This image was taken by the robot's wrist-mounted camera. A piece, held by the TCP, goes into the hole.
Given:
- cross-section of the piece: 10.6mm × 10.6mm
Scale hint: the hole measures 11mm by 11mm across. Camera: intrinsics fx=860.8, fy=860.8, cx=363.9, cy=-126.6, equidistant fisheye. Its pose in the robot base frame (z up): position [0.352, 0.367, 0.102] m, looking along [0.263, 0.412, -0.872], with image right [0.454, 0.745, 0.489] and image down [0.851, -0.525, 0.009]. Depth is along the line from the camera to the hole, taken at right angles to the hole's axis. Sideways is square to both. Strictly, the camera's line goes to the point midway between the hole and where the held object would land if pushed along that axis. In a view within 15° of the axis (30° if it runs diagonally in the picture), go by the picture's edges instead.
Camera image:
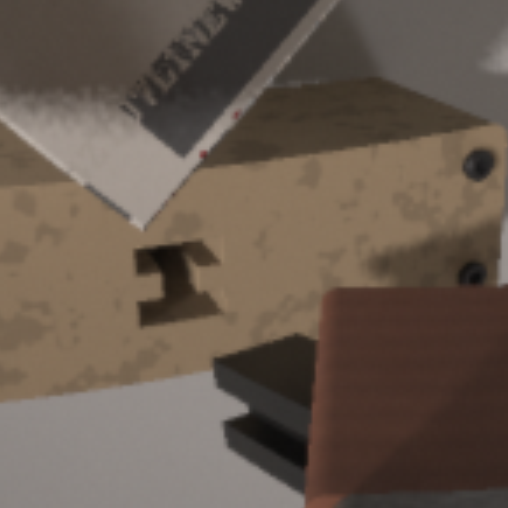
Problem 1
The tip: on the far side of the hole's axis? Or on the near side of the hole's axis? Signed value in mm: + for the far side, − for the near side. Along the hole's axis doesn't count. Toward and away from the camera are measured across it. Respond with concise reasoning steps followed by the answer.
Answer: Tip at x=260, y=389, hole at x=180, y=283
Gap along the axis ≈ 19.9 mm
Pushed straight in, it lands at x=198, y=308
Its miss has a component of 30.5 px to the far side
Scale that way ≈ 6.77 px/mm
Offset = 30.5 / 6.77 = 4.5 mm
Answer: 4.5

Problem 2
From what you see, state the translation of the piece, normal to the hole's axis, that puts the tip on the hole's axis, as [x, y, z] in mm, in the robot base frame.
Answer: [-4.5, 0.4, 0.0]

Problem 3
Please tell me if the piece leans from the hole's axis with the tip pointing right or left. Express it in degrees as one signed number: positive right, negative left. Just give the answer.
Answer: -14

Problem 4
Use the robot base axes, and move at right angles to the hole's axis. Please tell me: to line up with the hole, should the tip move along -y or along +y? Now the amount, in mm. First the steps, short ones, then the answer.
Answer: Move right ≈ 0.1 mm, along [0.06, 1.00, 0.00]
Move to the far side ≈ -4.5 mm, along [1.00, -0.06, 0.00]
y: 0.1 × 1.0 + -4.5 × -0.06 = 0.4 mm
Answer: +y, 0.4 mm

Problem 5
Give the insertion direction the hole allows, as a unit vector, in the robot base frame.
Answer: [0.00, 0.00, -1.00]

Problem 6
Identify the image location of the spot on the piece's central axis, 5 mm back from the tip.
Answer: x=286, y=402

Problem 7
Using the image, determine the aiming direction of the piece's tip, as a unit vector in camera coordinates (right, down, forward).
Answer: [-0.62, 0.20, 0.76]

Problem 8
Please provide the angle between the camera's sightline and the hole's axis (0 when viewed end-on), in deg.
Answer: 32 degrees

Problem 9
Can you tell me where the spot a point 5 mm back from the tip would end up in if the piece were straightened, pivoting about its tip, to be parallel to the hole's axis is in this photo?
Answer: x=280, y=413
